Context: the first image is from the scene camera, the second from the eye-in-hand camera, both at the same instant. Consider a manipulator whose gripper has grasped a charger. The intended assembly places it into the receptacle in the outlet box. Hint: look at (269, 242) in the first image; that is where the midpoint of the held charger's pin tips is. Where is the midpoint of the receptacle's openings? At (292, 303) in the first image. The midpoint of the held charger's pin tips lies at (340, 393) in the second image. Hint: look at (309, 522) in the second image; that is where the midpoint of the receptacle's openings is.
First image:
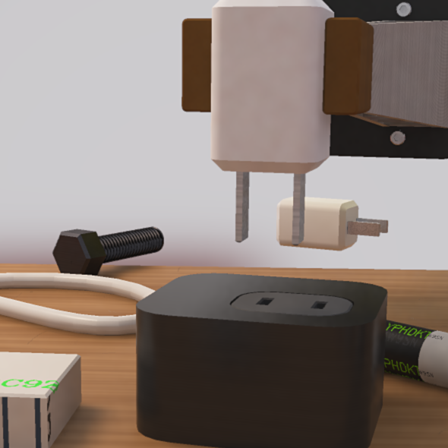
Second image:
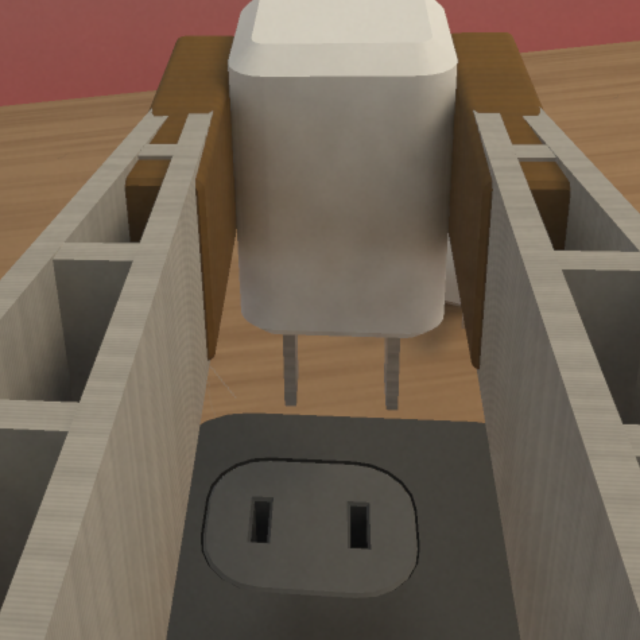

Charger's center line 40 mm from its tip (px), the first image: (273, 57)
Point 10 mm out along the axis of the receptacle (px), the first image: (293, 260)
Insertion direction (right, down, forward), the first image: [-0.01, 0.98, 0.19]
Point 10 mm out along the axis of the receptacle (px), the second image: (308, 463)
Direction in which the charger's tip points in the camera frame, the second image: [0.06, 0.90, 0.43]
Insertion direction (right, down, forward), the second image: [0.06, 0.90, 0.43]
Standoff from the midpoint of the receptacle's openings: 15 mm
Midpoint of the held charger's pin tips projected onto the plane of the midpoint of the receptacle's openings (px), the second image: (340, 481)
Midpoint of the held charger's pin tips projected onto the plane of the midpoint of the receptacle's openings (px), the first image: (268, 308)

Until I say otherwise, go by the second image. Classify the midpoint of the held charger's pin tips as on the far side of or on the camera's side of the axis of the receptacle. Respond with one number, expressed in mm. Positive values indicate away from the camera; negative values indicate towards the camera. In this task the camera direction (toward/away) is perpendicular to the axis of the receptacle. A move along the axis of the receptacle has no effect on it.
7

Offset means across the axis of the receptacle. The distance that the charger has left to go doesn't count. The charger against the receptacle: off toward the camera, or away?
away

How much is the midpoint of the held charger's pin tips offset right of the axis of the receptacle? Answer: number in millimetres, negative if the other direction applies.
4

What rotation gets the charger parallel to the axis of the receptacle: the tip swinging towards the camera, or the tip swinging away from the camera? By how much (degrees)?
0°

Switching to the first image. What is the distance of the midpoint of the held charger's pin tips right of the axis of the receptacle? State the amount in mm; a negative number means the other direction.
-5

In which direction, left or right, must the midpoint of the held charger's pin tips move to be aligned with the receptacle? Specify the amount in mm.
Right, 5 mm
